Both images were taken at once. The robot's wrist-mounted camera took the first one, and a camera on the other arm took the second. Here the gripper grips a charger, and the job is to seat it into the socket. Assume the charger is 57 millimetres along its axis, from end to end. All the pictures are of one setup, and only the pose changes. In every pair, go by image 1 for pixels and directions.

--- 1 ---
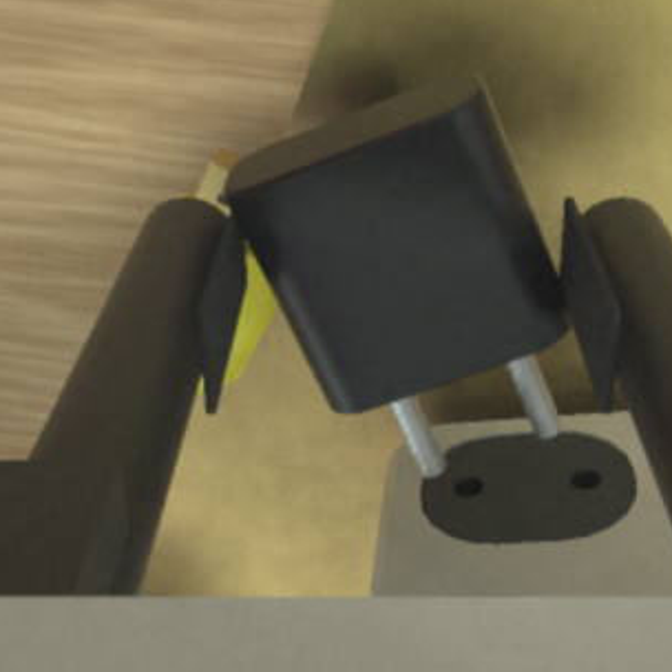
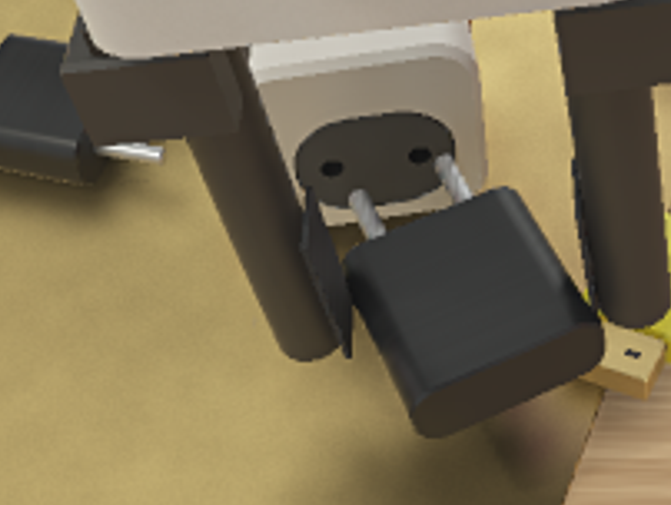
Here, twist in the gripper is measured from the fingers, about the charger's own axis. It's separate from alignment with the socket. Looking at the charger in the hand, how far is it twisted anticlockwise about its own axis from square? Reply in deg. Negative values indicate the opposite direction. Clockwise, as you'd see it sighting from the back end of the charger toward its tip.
0
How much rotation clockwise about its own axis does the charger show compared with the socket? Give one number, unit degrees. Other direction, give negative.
-5
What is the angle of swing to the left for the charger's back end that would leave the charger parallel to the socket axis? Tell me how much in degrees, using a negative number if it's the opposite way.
-14
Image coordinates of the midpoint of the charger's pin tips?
(491,451)
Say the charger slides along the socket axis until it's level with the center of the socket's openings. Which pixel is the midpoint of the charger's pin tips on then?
(498,505)
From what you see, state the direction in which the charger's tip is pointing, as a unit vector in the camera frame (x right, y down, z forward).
[0.38, 0.86, 0.35]

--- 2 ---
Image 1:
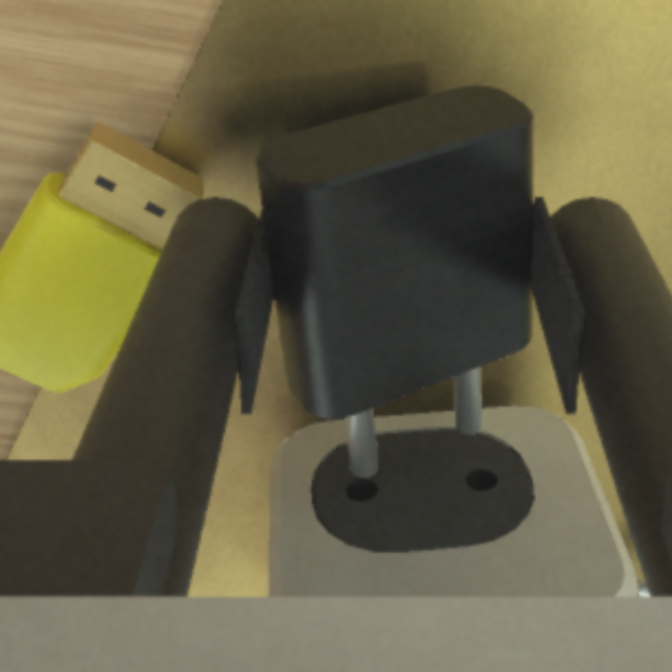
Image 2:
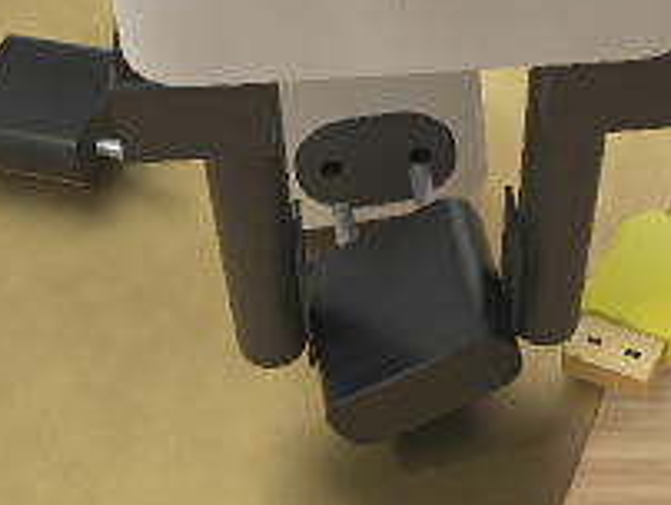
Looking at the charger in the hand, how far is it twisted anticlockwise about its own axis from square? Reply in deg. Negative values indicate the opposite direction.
+27
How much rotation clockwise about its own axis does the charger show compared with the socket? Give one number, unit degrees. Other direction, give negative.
-21
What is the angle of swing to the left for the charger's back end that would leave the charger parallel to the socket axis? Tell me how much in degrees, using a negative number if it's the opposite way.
-2
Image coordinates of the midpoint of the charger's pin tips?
(417,448)
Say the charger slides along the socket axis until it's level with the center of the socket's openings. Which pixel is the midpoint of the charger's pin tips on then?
(418,463)
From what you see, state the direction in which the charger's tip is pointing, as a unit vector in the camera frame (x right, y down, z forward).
[0.07, 0.87, 0.49]

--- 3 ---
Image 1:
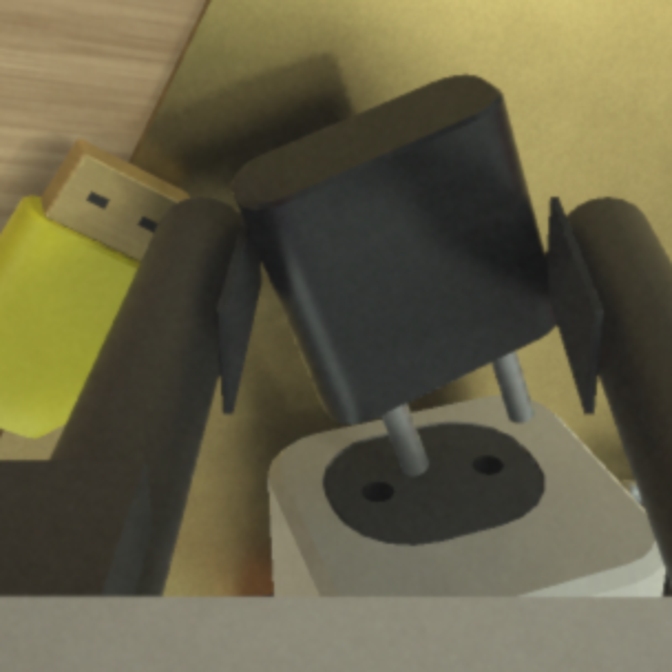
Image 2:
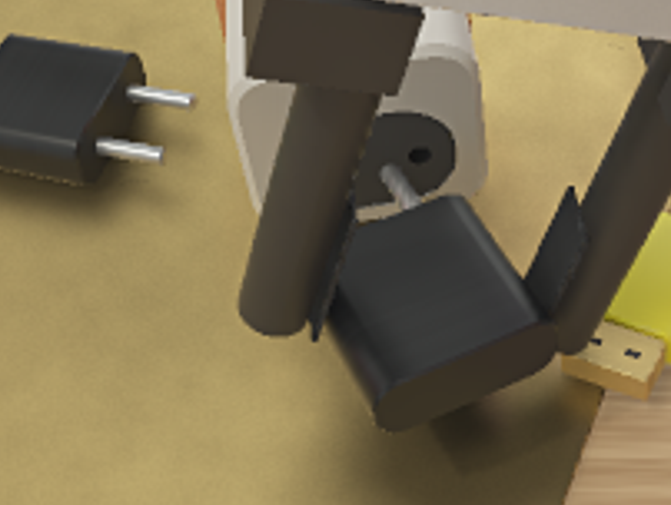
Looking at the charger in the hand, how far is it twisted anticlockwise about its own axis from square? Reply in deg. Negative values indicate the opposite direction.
+20
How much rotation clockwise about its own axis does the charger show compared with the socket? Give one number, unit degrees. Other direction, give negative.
+2
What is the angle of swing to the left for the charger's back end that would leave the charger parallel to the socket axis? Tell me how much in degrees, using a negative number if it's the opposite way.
-16
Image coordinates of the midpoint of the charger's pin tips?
(469,442)
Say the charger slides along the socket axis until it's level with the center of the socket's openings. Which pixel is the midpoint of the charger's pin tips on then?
(468,464)
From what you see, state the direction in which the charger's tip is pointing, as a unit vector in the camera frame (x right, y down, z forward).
[0.29, 0.84, 0.47]
